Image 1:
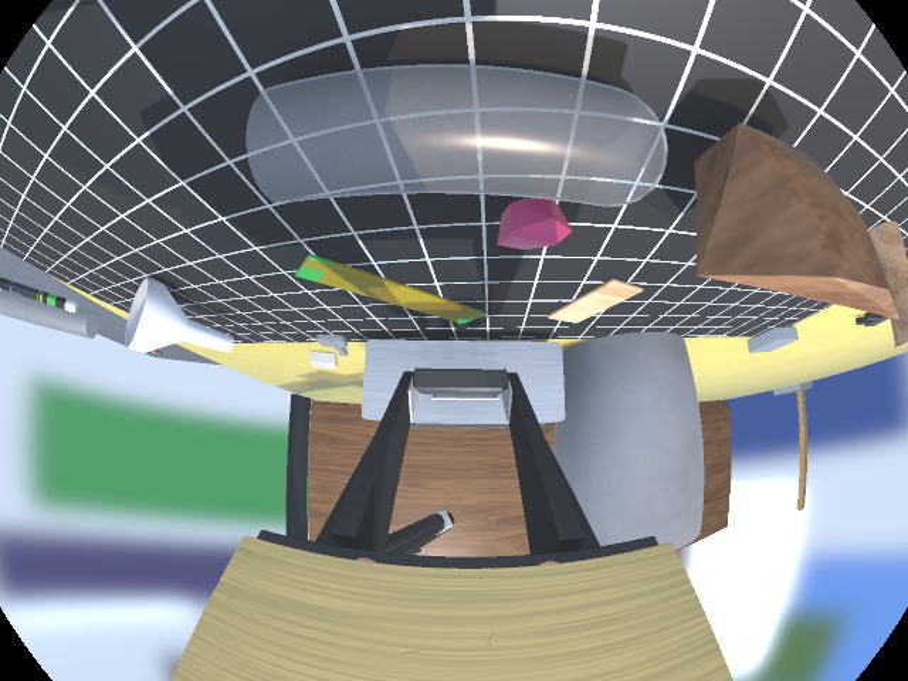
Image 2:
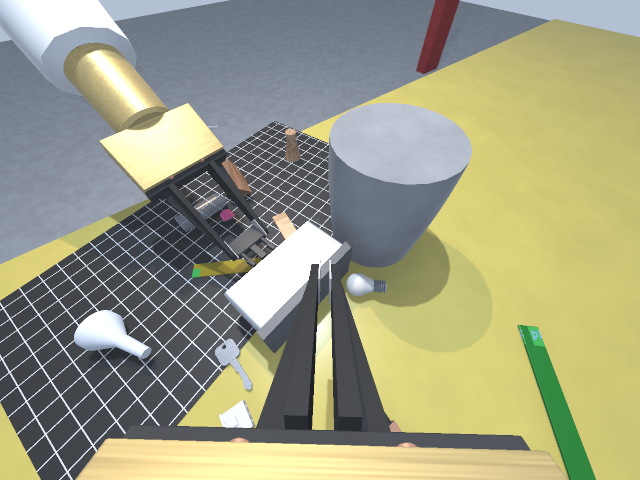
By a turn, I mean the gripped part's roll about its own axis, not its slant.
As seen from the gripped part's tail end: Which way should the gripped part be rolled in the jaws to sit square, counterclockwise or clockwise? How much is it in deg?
0 degrees
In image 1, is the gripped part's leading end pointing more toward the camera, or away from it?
Away
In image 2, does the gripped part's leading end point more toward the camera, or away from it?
Toward
